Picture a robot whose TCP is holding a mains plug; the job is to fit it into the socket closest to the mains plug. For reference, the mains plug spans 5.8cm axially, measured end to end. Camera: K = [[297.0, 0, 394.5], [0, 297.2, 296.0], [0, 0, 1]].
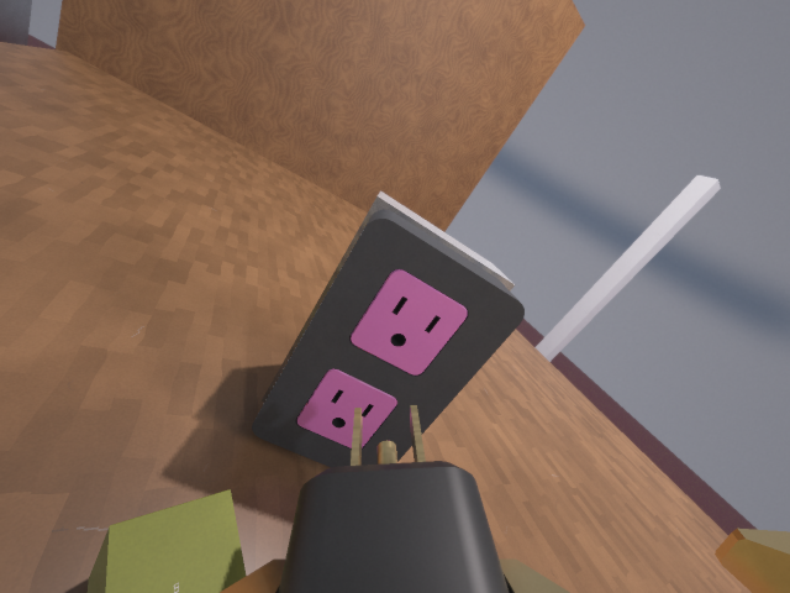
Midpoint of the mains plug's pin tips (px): (386, 429)
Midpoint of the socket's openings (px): (407, 327)
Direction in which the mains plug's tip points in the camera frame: [-0.06, -0.47, 0.88]
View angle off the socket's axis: 28.8°
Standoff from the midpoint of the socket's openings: 32.4 mm
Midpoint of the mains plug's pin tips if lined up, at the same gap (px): (413, 395)
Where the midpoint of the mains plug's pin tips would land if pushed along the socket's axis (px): (388, 353)
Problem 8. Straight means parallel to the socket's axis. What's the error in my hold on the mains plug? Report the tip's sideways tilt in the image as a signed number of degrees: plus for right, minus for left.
-3.3°
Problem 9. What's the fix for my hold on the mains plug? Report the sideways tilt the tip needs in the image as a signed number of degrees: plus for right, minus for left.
3.3°
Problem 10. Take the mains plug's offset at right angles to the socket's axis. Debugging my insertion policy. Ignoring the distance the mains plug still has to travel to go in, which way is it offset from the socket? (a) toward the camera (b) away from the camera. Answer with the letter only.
b
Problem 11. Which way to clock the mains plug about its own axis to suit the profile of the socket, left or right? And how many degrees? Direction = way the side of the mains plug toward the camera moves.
Right, 31.8°
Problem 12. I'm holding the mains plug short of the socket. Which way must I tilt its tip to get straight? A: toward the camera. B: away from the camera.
B
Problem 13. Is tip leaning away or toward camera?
toward
